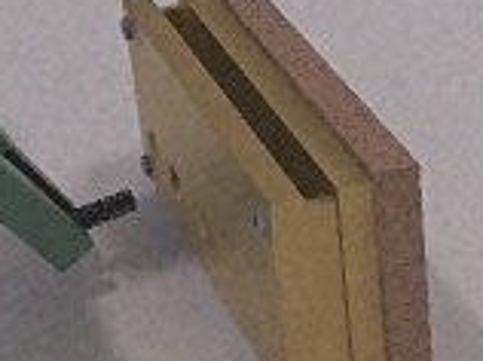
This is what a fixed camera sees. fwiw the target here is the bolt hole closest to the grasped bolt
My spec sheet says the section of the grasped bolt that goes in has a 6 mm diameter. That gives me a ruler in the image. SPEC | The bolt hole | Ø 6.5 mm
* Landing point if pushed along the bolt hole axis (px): x=174, y=189
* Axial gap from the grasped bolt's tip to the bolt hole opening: 10.3 mm
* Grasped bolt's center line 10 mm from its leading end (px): x=93, y=214

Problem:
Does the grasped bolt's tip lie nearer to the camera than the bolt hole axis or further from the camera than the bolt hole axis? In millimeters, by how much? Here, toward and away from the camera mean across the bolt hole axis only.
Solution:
Hard to tell from this view: somewhere between 11.0 mm nearer and 6.0 mm further. I'd look again from closer, or from another side.
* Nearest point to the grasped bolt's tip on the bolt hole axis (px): x=132, y=191

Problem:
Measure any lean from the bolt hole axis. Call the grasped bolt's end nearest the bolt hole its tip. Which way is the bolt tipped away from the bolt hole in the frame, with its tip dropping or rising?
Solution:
rising
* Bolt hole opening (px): x=175, y=181
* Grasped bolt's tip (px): x=132, y=199
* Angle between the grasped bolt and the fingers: 62°

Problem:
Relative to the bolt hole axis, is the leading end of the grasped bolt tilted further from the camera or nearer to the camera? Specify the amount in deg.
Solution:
Unclear from this view: somewhere between 3° nearer and 25° further. A closer look or another angle would help.
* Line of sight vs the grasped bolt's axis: 75°
